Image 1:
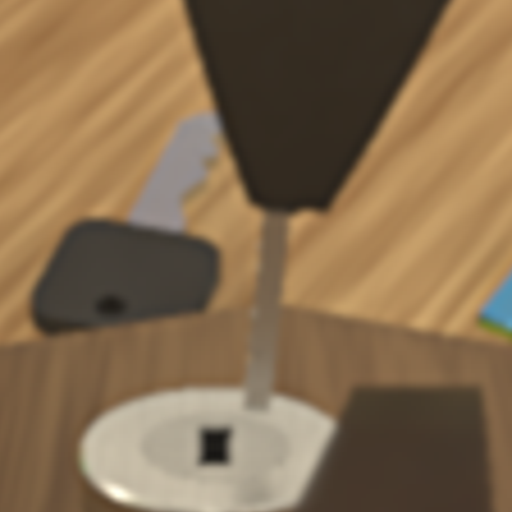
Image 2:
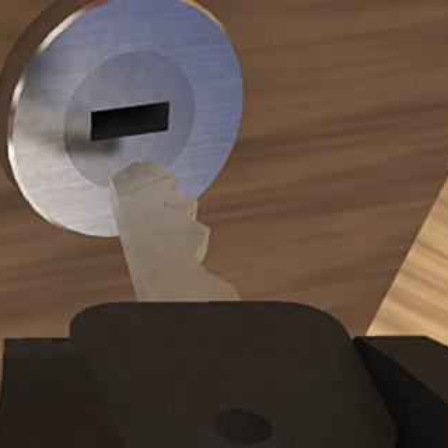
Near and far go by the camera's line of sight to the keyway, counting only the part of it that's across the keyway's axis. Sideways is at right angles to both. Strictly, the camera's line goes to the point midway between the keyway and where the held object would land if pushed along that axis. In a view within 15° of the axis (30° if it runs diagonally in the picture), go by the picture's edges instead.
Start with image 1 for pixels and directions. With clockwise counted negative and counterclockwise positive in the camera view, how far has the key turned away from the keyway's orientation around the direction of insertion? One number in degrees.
-1.8°
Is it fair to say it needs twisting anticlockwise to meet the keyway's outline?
Yes
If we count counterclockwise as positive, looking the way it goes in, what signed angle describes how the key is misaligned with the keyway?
-1.8°
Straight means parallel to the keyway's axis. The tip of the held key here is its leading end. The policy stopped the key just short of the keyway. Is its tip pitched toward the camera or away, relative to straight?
Its tip is pitched away from the camera.
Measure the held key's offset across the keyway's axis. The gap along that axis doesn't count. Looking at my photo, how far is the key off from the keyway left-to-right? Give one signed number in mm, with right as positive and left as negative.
+4 mm
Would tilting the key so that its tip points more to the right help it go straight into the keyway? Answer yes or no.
yes
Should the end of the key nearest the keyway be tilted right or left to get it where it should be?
right
